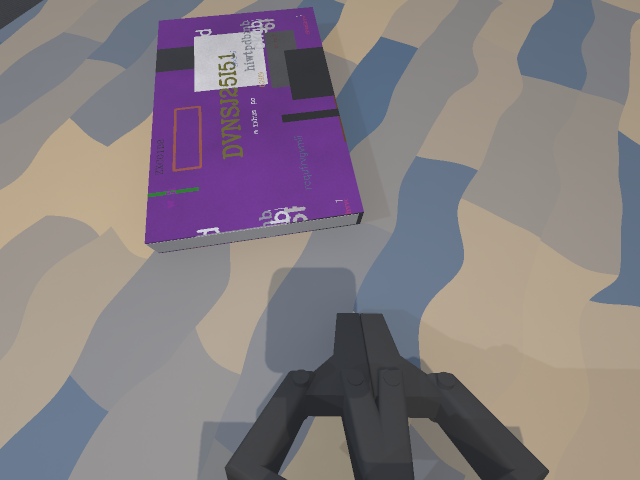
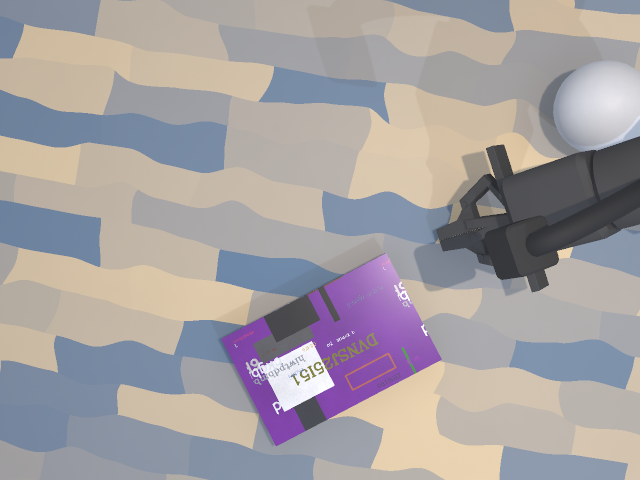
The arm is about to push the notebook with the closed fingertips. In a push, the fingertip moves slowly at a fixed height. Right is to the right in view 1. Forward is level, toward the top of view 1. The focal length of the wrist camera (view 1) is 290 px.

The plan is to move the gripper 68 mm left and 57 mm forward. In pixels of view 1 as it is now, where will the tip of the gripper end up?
(201, 191)

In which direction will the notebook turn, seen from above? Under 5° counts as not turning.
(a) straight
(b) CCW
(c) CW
c
